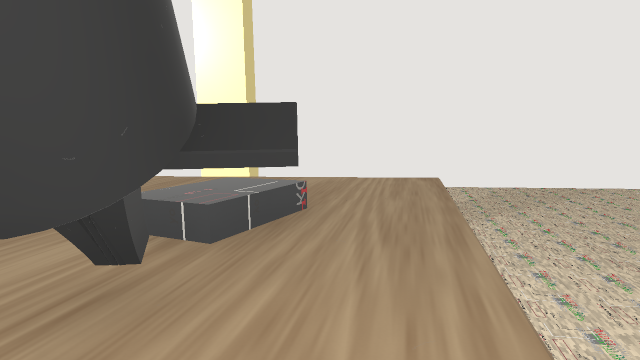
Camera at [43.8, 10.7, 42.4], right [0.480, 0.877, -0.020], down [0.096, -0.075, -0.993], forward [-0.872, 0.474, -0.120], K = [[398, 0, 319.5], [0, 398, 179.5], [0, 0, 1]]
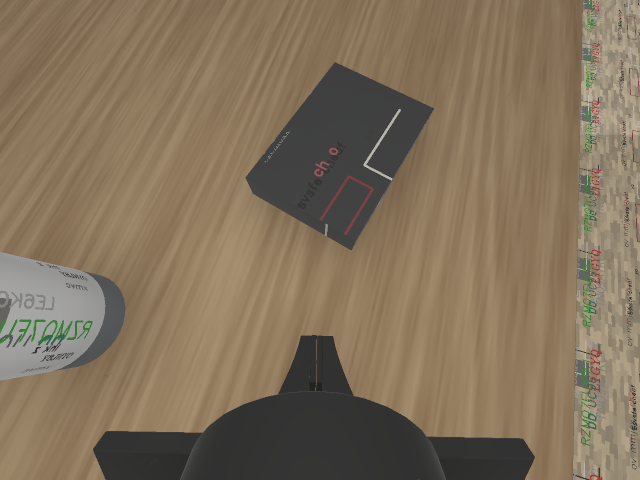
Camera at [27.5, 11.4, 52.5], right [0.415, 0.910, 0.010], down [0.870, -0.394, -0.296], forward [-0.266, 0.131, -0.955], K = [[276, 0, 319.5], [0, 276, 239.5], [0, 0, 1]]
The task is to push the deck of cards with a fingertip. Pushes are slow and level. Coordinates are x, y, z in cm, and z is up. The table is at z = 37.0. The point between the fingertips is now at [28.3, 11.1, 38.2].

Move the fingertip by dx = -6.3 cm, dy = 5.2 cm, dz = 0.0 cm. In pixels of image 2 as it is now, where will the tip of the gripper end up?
[355, 197]

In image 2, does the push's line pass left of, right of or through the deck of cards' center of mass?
Right of it

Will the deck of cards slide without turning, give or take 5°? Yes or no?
No
